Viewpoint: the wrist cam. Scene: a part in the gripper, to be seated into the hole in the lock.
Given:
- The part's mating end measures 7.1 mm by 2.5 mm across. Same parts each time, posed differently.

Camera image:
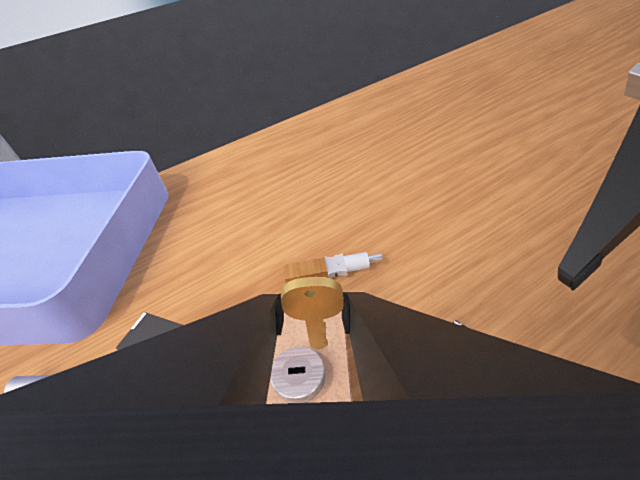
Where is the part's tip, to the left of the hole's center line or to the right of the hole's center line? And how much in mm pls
right, 11.7 mm

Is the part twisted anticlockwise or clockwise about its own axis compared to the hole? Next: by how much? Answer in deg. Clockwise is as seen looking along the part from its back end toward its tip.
0 degrees
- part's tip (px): (319, 346)
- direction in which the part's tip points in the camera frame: [0.07, 0.67, 0.74]

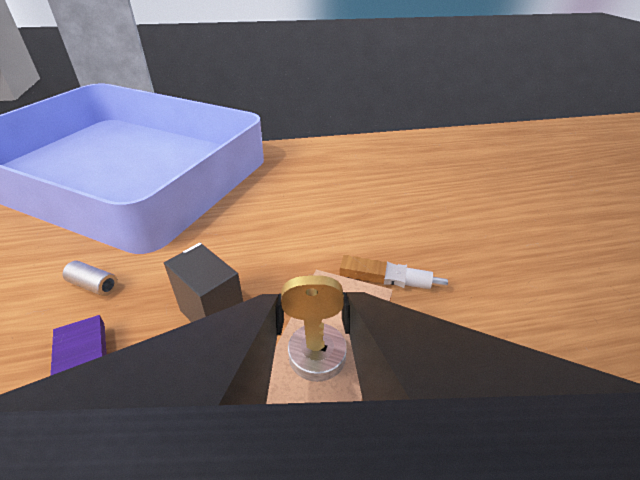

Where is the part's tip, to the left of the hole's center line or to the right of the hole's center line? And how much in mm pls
left, 0.6 mm

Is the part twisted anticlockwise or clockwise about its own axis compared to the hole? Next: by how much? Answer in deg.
anticlockwise, 22 degrees
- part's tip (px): (315, 347)
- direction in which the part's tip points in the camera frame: [0.03, 0.69, 0.72]

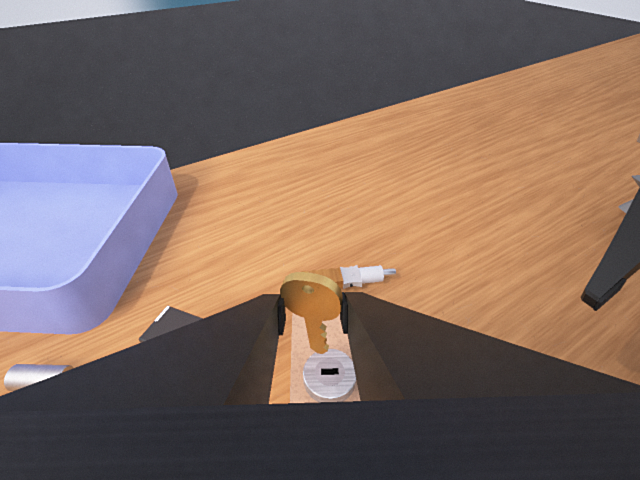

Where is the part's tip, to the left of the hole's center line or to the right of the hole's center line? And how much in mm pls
left, 3.9 mm

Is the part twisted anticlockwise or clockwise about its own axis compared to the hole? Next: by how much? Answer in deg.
clockwise, 16 degrees
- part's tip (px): (320, 351)
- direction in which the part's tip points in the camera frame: [0.09, 0.73, 0.68]

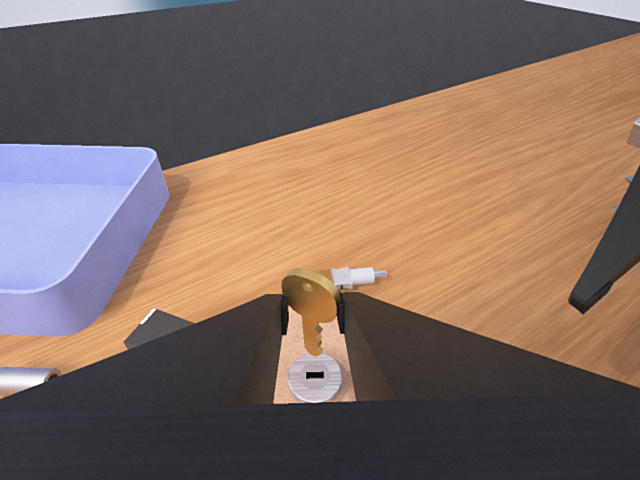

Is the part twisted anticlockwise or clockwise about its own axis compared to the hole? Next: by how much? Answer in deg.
clockwise, 29 degrees
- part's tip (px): (314, 353)
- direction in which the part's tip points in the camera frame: [0.03, 0.76, 0.65]

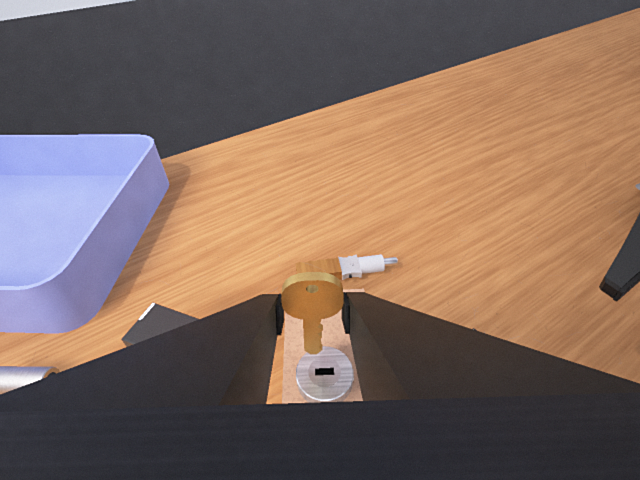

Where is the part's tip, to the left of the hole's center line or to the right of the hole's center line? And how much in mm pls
left, 3.9 mm

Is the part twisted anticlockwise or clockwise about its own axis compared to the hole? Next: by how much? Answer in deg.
0 degrees
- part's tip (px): (313, 351)
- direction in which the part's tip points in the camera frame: [0.00, 0.74, 0.67]

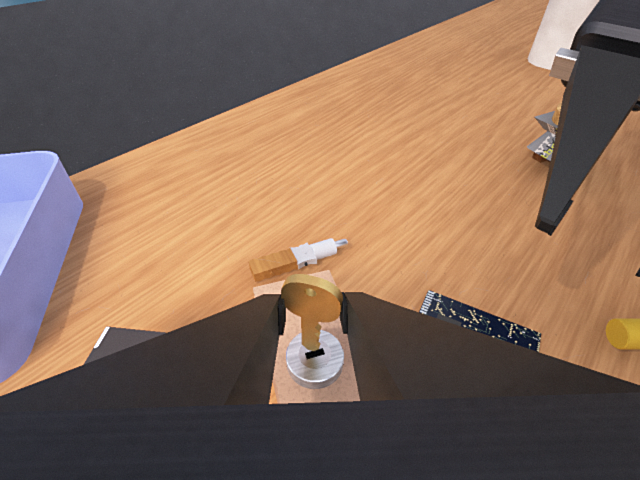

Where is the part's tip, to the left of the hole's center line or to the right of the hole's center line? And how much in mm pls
left, 1.4 mm

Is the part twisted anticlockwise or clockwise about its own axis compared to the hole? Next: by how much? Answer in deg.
clockwise, 33 degrees
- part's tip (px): (311, 347)
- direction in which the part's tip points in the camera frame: [-0.02, 0.69, 0.73]

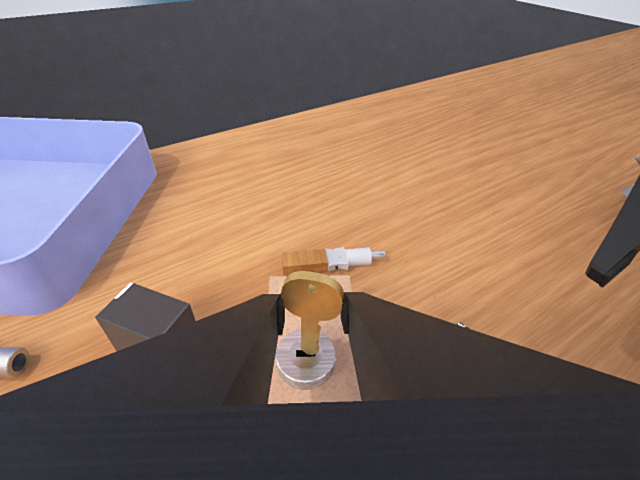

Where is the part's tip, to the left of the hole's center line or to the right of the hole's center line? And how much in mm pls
right, 1.8 mm

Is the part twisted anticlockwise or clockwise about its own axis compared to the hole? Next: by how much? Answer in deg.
clockwise, 12 degrees
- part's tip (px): (310, 351)
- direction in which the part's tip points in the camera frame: [-0.04, 0.74, 0.67]

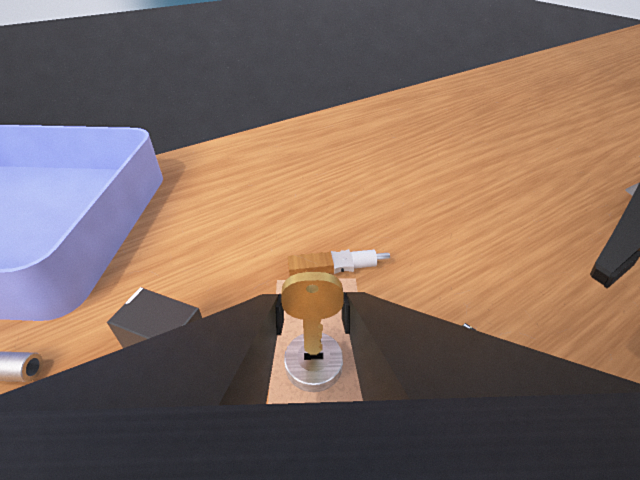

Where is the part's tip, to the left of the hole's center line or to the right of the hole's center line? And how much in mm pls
0.0 mm

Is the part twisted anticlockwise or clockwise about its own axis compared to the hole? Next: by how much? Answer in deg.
0 degrees
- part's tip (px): (313, 351)
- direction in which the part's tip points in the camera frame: [0.00, 0.74, 0.67]
